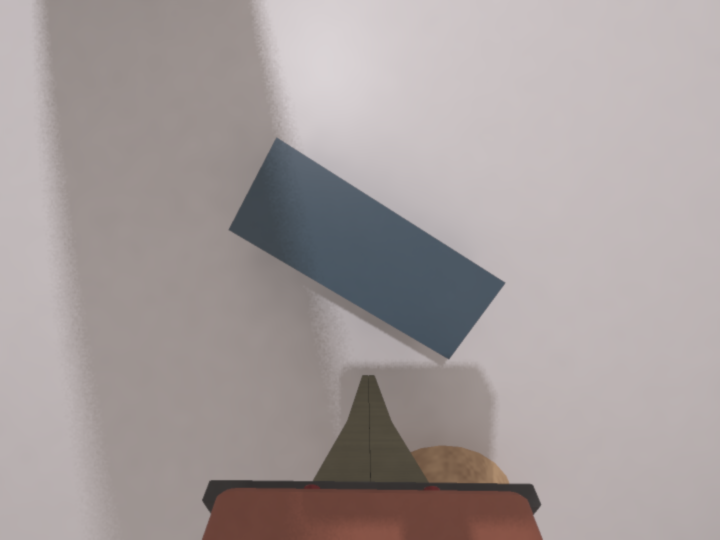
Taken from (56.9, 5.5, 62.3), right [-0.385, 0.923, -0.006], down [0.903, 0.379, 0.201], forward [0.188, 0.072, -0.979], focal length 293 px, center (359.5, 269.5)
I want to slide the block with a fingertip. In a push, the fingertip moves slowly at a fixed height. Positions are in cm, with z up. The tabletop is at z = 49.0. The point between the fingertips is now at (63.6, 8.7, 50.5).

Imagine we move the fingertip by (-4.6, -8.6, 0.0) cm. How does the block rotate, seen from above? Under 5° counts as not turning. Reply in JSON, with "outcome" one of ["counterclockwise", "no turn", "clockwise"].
{"outcome": "no turn"}

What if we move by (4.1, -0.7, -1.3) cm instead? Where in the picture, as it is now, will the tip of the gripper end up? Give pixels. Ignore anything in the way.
(324, 425)
